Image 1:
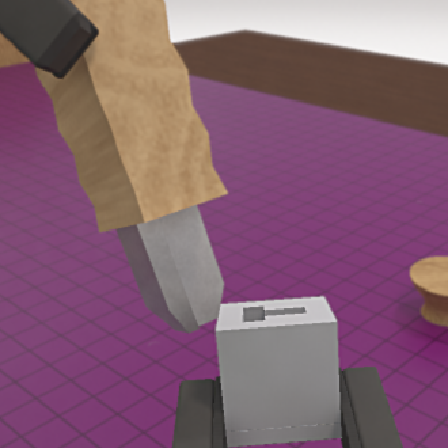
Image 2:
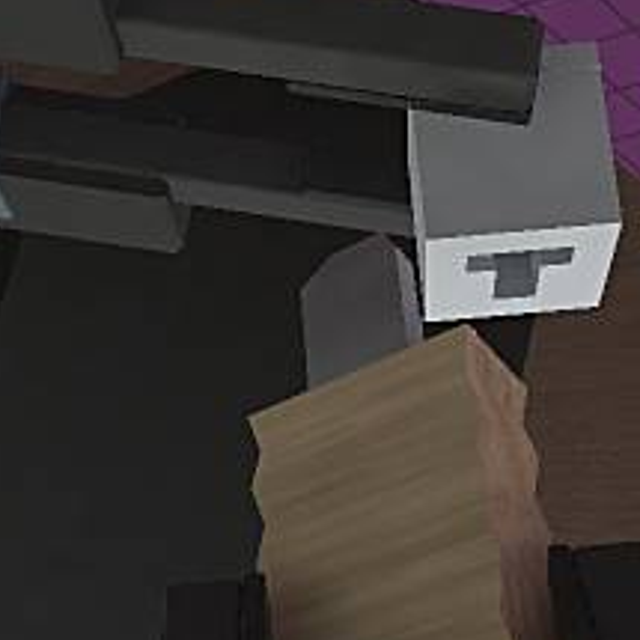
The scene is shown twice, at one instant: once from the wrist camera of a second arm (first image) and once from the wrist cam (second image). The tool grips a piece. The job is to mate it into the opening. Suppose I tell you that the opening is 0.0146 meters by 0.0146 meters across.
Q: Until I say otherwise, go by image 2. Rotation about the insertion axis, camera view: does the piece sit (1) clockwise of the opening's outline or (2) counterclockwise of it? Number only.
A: 2

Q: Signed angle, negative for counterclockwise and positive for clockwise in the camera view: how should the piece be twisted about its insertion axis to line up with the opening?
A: 28.1°

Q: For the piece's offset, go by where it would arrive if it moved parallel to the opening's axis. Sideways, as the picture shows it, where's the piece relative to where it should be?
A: Too far left

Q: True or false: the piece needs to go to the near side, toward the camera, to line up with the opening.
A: False

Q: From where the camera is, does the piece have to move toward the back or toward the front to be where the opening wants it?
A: back

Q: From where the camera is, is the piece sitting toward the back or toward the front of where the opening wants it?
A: front

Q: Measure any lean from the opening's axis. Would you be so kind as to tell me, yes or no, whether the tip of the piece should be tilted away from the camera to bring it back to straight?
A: No
